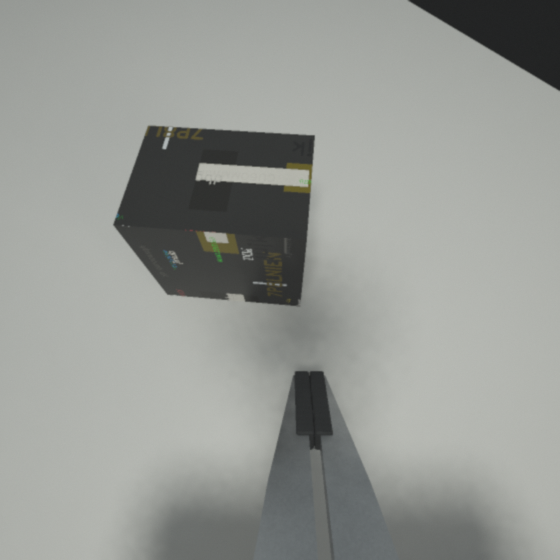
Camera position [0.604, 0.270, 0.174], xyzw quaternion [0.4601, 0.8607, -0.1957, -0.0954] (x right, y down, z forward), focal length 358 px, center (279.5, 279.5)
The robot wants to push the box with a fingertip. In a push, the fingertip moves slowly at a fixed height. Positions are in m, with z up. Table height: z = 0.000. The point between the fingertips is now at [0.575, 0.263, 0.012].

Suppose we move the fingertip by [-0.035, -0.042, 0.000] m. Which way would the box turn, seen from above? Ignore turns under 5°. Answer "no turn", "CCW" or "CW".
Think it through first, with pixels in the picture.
The push goes from [308, 378] to [274, 271].
In the picture, it goes mostly up.
The center of mass is at [231, 225]. Projected to the push's height, it's at [237, 247].
The push's line passes right of the center of mass.
Pushing up, right of the center of mass, turns it counterclockwise.
Answer: CCW
